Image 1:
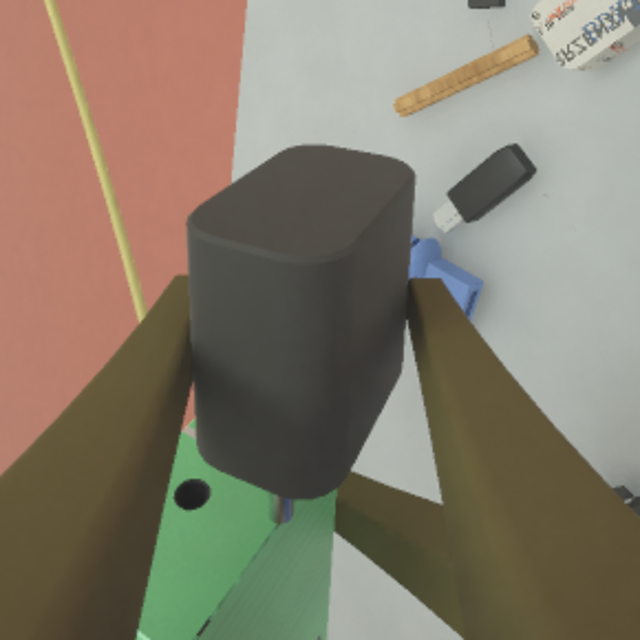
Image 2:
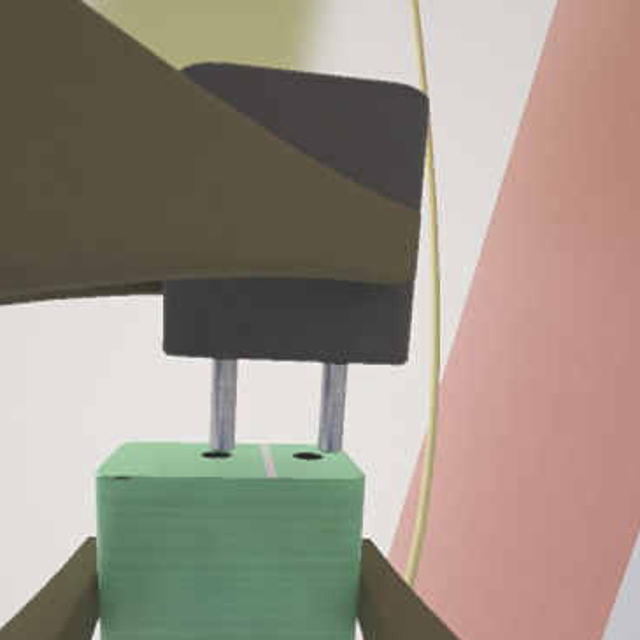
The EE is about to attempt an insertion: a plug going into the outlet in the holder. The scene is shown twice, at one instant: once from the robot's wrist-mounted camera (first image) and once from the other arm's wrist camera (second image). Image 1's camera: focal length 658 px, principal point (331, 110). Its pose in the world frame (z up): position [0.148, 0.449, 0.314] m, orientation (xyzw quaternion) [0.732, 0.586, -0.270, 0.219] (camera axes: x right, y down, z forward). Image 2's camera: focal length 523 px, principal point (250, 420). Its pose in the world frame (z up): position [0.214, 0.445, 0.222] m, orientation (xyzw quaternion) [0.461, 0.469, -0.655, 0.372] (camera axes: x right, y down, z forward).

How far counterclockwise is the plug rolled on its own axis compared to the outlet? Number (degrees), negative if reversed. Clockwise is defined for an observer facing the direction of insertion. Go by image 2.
6
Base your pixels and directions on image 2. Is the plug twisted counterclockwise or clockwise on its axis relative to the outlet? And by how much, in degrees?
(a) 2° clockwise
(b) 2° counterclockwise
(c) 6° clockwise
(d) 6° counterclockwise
d
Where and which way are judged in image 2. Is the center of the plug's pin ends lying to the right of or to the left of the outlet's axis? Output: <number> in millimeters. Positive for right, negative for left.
2.6
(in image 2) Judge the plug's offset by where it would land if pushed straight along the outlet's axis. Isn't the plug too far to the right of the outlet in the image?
Yes
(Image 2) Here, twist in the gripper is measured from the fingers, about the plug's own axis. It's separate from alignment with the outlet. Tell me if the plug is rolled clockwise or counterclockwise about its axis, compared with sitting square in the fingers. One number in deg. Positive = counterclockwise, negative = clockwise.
-26
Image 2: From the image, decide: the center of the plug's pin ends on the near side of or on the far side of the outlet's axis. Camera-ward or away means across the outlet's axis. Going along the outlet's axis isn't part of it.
Near side
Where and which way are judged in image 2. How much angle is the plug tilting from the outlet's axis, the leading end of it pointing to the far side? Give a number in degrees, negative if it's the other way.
-2
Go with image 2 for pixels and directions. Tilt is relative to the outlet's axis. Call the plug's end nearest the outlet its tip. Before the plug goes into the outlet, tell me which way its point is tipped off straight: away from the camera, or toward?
Toward
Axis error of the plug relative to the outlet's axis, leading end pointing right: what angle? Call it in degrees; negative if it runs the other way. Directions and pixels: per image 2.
-1
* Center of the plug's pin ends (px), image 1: (306, 472)
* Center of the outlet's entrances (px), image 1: (225, 456)
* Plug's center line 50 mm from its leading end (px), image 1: (310, 219)
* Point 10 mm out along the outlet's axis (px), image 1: (225, 416)
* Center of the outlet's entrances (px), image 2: (262, 455)
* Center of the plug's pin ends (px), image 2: (276, 450)
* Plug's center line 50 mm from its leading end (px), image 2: (291, 144)
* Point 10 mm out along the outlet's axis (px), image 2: (263, 407)
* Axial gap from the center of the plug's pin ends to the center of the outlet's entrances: 5.2 mm
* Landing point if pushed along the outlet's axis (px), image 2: (275, 479)
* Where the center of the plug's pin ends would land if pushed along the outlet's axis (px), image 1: (305, 493)
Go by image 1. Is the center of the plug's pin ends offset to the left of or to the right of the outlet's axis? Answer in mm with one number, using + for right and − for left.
14.9
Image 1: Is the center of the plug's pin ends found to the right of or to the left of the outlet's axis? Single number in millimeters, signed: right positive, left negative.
14.9
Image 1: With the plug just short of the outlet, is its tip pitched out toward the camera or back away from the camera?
Out toward the camera
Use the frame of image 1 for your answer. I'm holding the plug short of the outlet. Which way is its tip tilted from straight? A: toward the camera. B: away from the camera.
A
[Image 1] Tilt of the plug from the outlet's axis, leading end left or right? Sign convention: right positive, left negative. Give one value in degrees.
1
